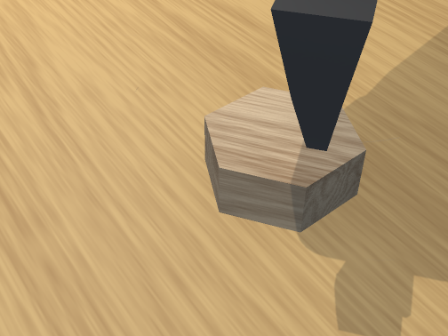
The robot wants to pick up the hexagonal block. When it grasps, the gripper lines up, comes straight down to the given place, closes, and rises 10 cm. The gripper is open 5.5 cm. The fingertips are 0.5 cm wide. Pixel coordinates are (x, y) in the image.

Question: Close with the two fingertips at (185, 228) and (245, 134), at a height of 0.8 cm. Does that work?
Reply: No.
